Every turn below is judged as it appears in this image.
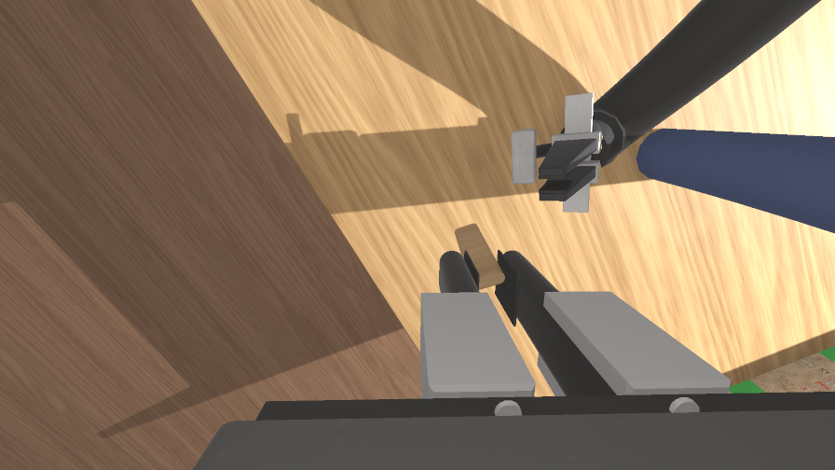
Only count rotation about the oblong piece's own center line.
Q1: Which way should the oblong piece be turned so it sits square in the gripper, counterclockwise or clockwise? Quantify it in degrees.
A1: clockwise, 20°
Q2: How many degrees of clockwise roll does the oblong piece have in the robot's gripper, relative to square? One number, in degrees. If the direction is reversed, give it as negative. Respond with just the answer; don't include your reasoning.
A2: -20
